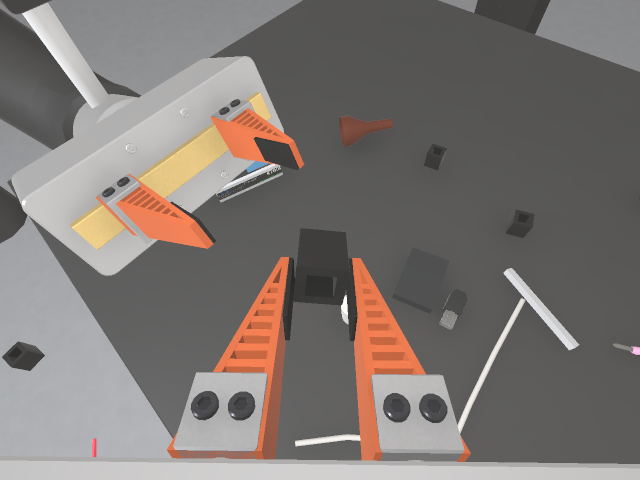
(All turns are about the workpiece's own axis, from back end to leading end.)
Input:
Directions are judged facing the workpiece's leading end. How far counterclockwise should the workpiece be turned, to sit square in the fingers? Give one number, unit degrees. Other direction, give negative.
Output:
-6
